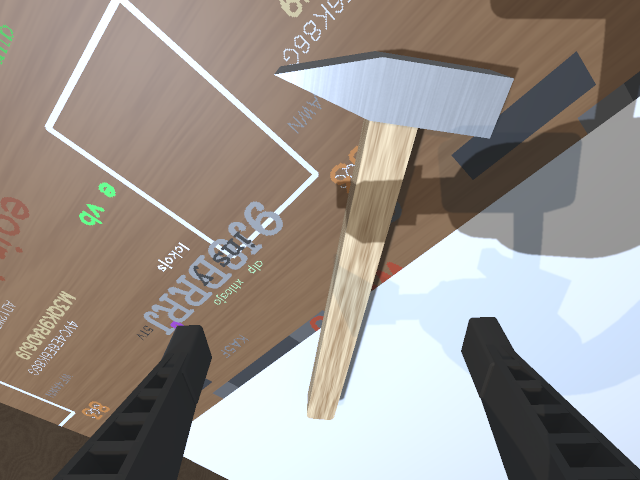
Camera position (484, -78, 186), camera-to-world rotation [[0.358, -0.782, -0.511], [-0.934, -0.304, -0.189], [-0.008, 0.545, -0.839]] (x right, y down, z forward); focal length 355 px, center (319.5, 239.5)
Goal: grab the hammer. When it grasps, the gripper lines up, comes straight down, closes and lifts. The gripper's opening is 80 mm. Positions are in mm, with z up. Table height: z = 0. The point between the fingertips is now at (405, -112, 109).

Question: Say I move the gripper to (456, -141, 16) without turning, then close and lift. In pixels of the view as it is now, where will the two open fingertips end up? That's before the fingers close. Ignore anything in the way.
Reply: (340, 135) and (510, 128)

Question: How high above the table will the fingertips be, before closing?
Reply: 16 mm

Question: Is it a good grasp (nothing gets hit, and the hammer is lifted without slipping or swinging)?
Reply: Yes.
